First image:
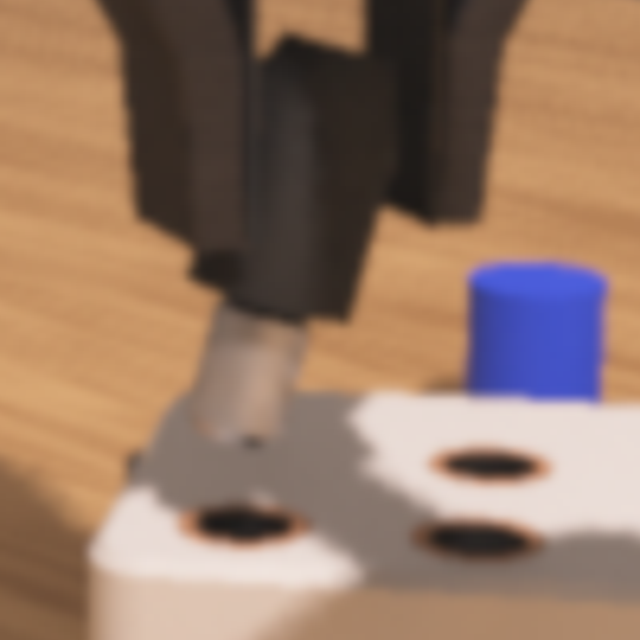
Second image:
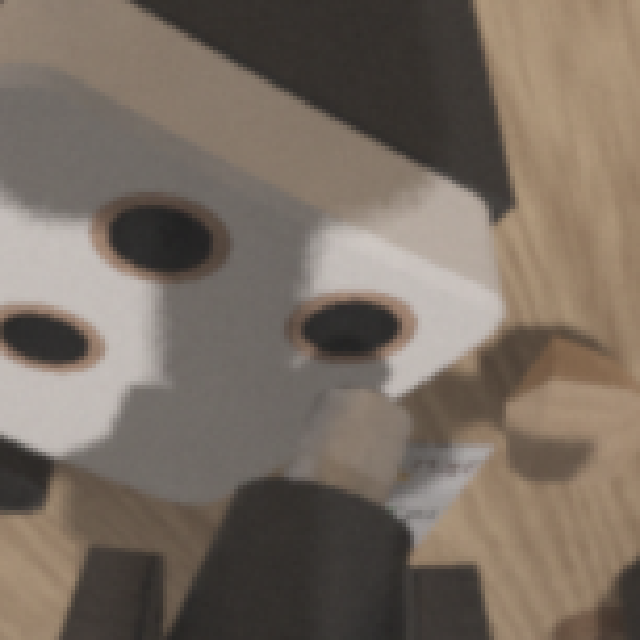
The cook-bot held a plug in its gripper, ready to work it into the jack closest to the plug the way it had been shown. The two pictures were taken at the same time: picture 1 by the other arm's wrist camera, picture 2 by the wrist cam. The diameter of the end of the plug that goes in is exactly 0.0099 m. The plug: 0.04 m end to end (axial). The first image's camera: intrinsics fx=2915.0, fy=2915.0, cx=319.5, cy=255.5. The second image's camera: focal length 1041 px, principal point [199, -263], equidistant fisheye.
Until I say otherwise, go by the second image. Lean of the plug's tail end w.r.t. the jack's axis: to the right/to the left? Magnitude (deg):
17 deg left
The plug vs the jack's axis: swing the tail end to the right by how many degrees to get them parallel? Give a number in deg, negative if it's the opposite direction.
17
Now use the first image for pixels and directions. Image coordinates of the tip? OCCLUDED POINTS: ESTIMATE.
[230, 437]
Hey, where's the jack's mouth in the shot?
[243, 526]
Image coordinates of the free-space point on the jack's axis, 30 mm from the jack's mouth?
[248, 230]
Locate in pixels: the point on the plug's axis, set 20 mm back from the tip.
[284, 241]
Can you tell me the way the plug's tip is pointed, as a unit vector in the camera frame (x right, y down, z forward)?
[-0.26, 0.96, 0.08]
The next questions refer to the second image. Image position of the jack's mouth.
[351, 328]
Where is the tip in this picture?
[366, 404]
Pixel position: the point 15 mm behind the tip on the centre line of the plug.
[318, 532]
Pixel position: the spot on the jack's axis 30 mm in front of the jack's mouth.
[352, 592]
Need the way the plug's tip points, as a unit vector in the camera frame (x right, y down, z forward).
[0.37, -0.36, 0.85]
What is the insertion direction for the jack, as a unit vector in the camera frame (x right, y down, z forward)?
[0.09, -0.37, 0.93]
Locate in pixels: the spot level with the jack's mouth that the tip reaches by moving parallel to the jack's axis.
[364, 331]
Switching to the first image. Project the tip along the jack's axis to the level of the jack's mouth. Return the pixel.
[228, 526]
